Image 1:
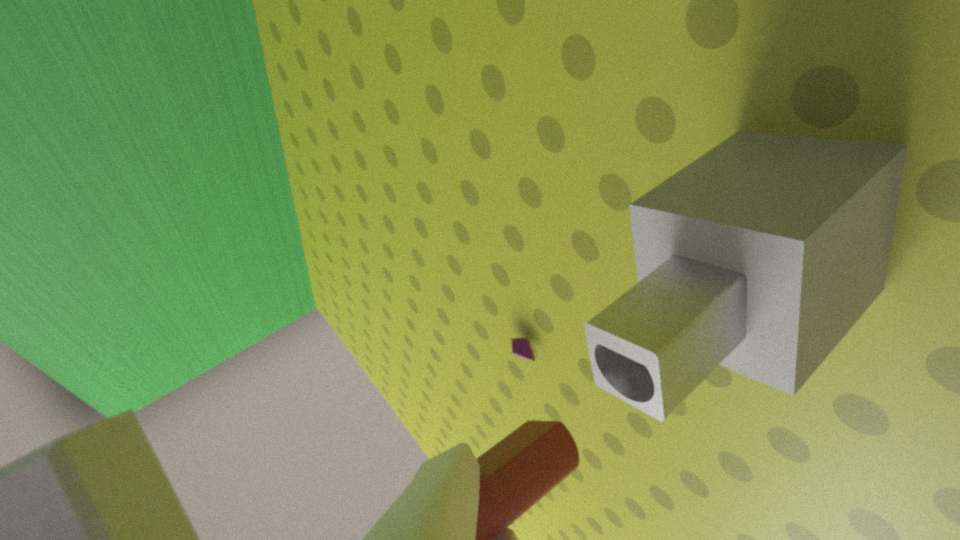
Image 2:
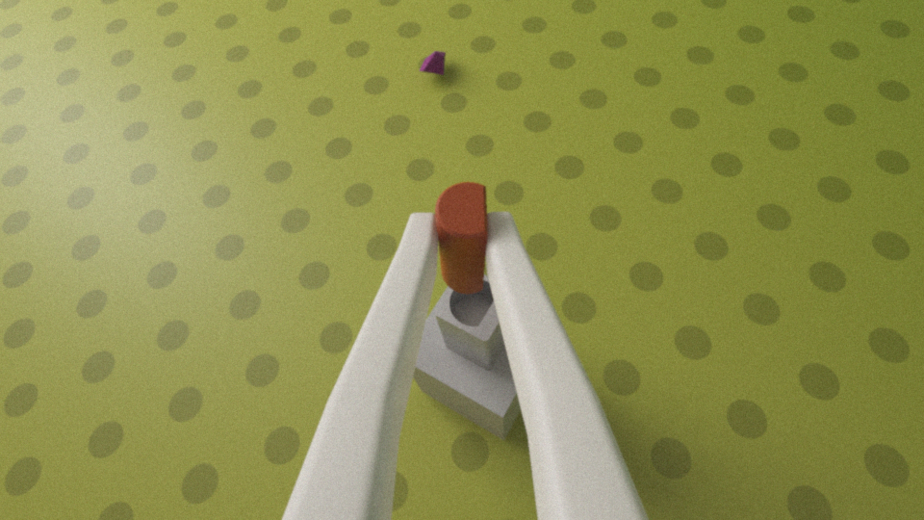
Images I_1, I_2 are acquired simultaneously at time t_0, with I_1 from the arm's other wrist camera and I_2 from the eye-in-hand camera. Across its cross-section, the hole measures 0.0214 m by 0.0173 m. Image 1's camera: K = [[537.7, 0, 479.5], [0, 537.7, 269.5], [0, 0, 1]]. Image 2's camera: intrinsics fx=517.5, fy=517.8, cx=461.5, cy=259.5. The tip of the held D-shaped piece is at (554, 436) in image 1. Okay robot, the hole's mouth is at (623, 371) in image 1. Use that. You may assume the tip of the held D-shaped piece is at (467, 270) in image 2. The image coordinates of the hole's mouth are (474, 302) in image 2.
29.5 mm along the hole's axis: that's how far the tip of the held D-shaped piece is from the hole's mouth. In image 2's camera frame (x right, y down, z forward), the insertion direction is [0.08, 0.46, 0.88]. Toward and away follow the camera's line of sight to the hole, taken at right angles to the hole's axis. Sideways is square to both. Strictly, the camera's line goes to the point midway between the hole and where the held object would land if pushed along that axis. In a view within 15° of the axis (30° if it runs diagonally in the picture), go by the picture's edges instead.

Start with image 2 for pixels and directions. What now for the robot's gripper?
Tilt the held D-shaped piece's tail end 4° left and 3° away from the camera, pivoting on its tip. Turn it 31° clockwise, as seen from its tail end. Shift the held D-shaped piece 1.1 mm right. Then guide it straight in.
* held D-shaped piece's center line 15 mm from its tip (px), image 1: (513, 469)
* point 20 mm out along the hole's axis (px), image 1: (576, 412)
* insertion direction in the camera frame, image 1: [0.76, -0.48, 0.45]
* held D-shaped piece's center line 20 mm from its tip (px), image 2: (467, 246)
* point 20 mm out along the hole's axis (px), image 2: (471, 281)
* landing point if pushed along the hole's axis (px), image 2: (472, 302)
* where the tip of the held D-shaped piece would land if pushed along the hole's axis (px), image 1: (624, 374)

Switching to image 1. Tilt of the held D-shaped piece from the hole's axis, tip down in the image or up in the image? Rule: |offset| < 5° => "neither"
neither
